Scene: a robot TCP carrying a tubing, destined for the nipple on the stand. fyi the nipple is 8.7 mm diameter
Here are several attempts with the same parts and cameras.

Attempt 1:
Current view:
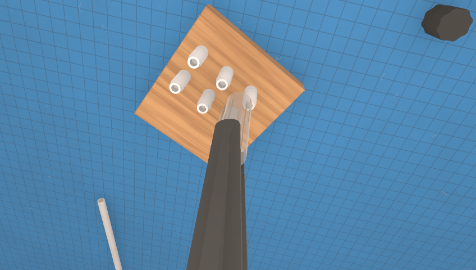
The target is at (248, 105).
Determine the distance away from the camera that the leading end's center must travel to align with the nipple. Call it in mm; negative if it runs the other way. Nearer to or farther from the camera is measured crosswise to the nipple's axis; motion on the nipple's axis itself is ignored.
1.8
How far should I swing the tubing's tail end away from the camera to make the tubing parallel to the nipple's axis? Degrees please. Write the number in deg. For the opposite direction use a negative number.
-3.3
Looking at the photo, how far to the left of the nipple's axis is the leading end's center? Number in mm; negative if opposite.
5.6
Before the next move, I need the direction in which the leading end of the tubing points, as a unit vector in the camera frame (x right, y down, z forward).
[0.09, -0.56, 0.83]

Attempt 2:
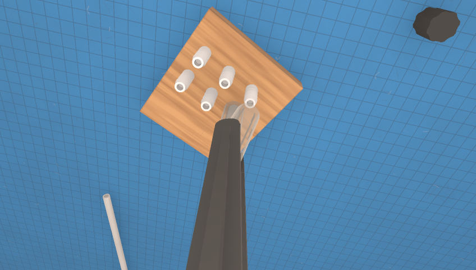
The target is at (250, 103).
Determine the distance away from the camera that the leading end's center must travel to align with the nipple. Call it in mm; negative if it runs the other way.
-1.8
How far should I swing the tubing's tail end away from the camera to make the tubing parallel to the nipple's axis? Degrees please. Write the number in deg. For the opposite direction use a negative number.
5.7
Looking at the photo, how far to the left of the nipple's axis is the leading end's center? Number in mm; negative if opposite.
0.6
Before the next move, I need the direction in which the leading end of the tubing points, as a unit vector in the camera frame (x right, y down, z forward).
[0.22, -0.40, 0.89]

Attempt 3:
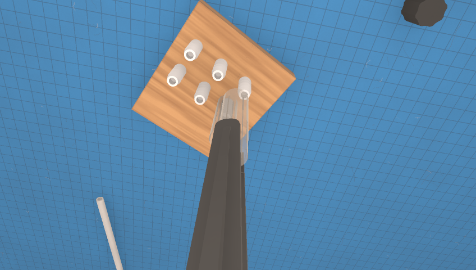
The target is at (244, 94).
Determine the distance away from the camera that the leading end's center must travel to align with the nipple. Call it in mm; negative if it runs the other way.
2.3
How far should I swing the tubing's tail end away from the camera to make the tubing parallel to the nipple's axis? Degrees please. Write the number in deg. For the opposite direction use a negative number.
-6.5
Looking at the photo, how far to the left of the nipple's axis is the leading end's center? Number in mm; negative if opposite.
4.7
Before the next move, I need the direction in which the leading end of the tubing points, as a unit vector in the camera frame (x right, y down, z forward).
[0.03, -0.60, 0.80]

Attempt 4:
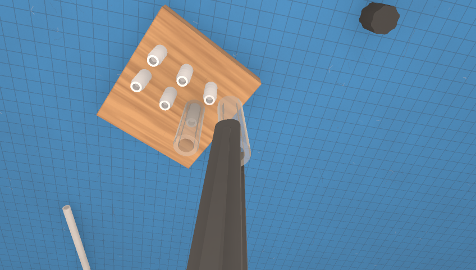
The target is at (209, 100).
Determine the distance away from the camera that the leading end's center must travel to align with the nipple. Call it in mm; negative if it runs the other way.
2.2
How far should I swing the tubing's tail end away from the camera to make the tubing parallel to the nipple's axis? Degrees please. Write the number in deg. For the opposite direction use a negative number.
0.0
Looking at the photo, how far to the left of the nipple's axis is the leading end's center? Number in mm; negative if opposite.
-12.8
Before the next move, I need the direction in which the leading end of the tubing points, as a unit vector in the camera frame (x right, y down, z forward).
[-0.06, -0.50, 0.86]
